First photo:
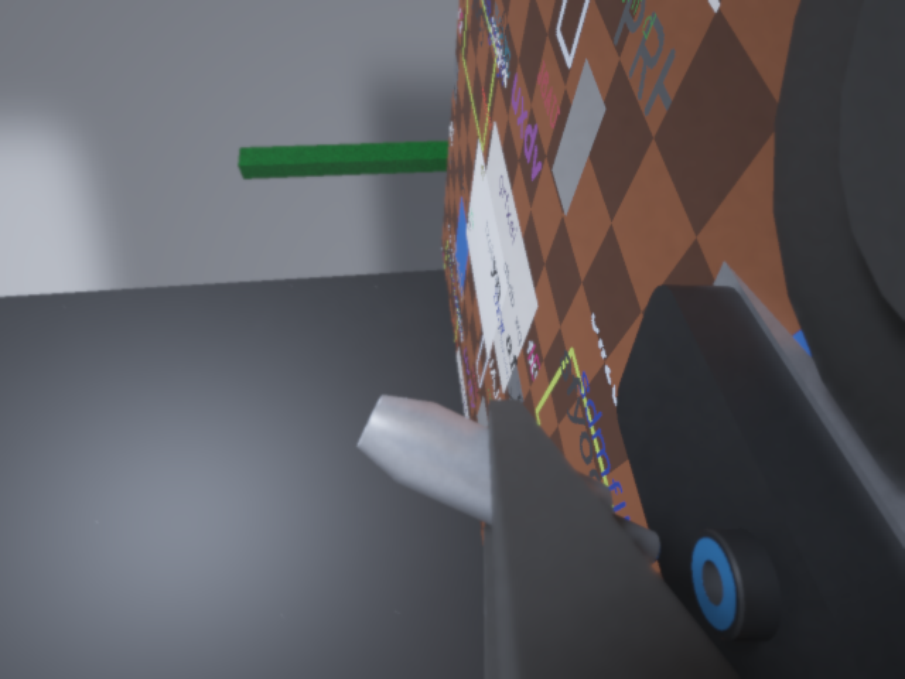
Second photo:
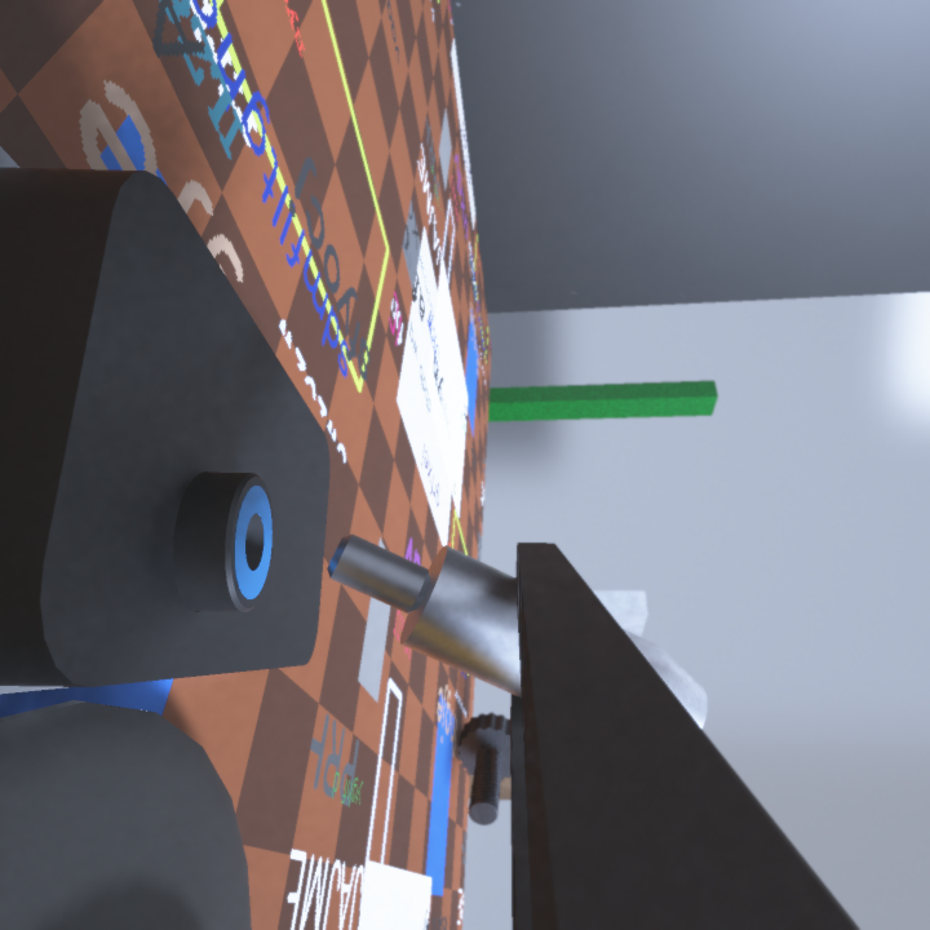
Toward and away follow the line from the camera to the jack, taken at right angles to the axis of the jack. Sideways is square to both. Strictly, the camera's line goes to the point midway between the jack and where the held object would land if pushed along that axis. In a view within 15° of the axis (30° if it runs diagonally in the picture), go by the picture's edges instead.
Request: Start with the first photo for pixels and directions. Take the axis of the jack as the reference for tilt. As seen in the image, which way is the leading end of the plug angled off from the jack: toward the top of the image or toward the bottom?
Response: bottom
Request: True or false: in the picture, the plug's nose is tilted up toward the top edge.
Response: False
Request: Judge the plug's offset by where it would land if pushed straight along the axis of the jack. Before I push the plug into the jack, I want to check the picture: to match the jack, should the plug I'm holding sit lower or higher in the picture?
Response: lower
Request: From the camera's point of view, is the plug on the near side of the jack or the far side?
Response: The far side.
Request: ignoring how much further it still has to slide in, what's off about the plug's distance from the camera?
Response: it's too far
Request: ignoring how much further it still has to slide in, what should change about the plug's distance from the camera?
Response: make it closer
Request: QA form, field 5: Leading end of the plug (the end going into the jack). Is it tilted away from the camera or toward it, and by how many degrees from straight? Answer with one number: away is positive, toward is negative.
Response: 16°
